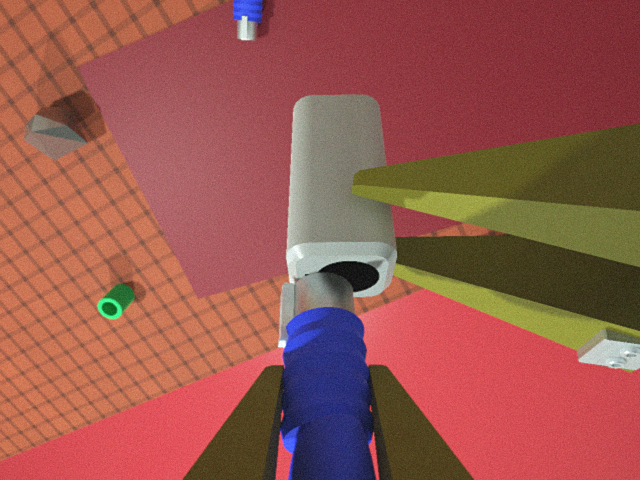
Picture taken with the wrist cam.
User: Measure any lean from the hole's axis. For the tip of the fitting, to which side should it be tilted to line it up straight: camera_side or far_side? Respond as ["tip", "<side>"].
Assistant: ["tip", "camera_side"]

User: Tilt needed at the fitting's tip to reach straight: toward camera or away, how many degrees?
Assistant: Toward, 9.4°

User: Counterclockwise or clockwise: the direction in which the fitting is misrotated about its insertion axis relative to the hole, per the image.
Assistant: clockwise

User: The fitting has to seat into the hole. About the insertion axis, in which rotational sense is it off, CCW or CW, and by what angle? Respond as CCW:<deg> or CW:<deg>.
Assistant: CW:12.0

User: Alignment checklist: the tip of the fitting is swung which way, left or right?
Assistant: left

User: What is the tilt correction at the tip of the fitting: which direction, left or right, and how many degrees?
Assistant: Right, 1.6°

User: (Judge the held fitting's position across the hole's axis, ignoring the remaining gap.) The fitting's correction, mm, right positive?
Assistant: 6.7 mm

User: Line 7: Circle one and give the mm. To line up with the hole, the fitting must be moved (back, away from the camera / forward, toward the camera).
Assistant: Forward, toward the camera, 4.2 mm

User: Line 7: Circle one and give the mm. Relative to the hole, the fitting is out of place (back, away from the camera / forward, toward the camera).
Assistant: Back, away from the camera, 4.2 mm

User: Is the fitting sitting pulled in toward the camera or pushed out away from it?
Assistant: Pushed out away from the camera, 4.2 mm.
